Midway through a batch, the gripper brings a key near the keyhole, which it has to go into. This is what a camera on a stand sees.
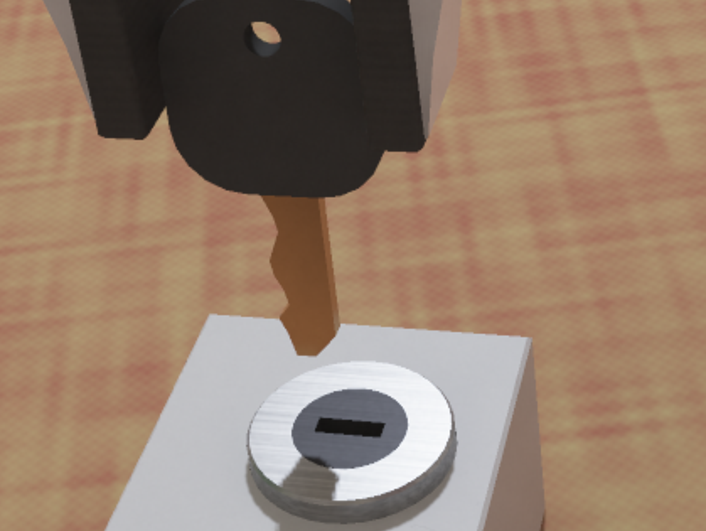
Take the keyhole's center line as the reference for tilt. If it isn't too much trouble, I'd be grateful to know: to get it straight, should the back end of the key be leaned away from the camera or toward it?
Toward
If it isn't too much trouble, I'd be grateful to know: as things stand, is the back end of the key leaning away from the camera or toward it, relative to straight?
Away
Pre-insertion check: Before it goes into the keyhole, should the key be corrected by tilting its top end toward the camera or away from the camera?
Its top end should be tilted 3° toward the camera.
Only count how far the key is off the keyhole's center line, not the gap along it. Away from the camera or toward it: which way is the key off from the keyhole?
away
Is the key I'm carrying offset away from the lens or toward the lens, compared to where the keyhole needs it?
It's offset away from the lens.
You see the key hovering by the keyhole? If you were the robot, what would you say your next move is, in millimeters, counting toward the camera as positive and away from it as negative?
+3.2 mm
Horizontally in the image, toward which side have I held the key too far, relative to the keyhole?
The left.
